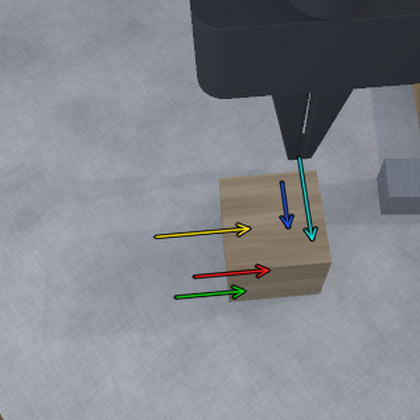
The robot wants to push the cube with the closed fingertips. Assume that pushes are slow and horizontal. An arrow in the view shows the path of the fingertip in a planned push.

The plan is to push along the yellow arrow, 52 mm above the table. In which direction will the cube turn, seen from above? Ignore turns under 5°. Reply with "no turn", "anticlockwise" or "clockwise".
no turn
